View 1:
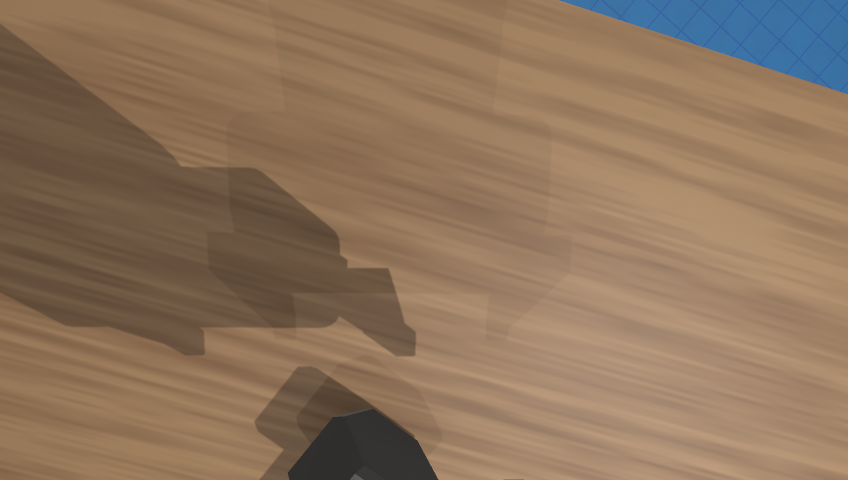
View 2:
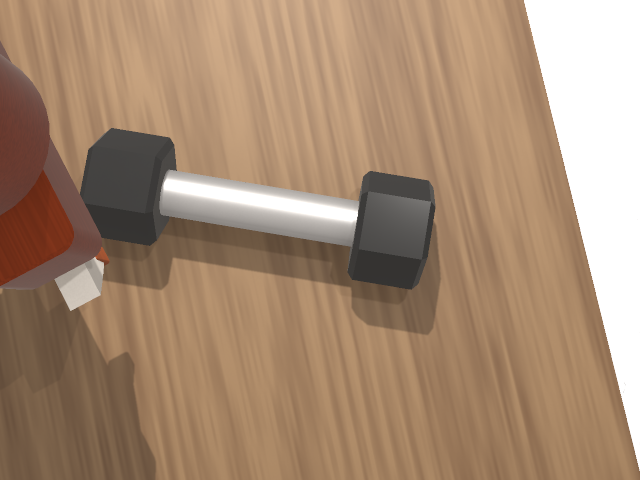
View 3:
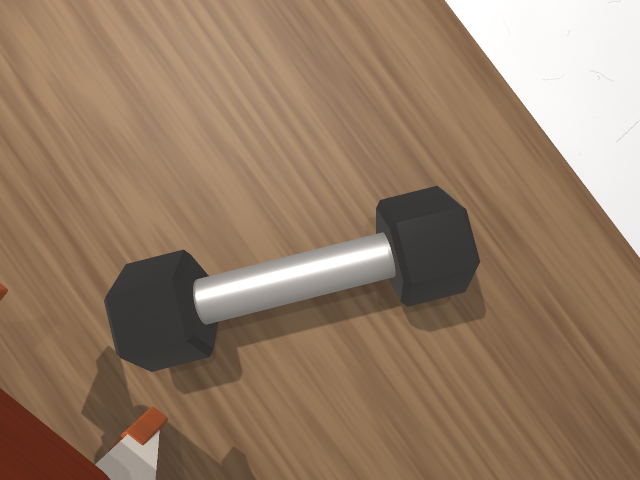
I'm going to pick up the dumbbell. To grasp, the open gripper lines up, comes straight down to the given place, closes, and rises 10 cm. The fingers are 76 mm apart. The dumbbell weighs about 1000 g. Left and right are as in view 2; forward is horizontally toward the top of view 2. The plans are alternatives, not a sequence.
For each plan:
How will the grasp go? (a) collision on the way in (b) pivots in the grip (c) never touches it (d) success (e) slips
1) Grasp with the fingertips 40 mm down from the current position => e
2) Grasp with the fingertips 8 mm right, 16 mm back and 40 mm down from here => e
